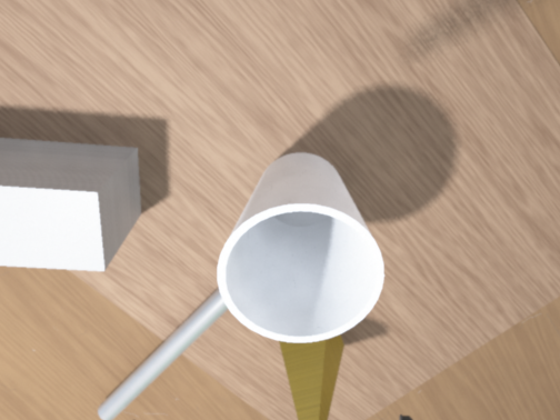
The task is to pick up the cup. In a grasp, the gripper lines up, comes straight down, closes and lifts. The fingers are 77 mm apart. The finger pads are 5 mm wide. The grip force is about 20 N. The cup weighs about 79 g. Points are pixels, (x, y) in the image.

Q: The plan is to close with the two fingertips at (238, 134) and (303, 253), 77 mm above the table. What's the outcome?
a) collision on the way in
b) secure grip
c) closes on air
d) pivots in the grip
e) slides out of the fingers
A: b
